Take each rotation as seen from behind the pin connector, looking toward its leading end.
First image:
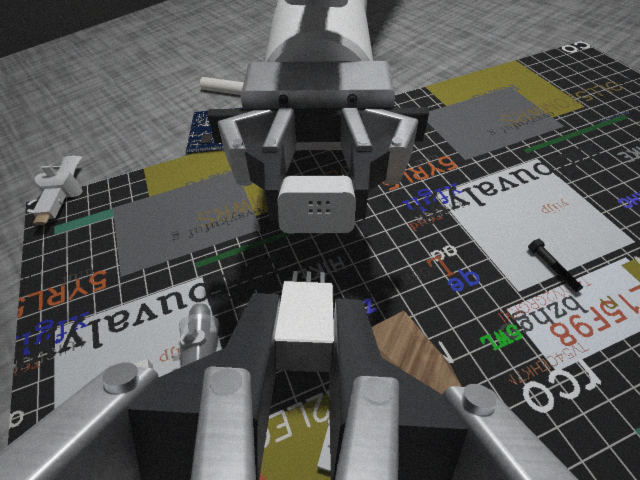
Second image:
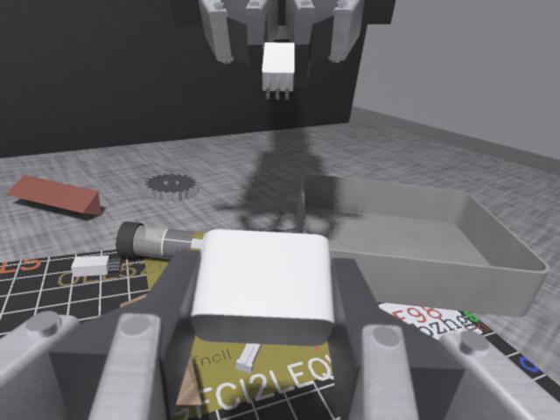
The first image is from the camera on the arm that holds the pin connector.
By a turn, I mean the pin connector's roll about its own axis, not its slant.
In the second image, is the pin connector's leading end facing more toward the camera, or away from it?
Toward
